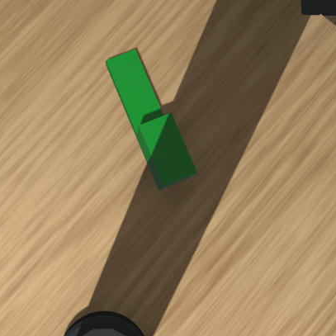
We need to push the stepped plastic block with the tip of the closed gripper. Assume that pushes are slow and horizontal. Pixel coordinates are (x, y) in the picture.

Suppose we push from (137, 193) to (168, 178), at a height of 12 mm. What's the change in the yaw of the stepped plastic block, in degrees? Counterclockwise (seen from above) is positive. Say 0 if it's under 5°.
16
